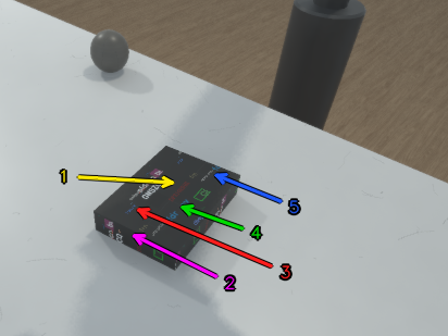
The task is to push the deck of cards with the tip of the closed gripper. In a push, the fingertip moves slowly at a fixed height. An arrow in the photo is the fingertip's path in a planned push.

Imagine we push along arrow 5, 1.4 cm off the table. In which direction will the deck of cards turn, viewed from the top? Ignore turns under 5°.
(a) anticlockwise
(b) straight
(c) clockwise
a
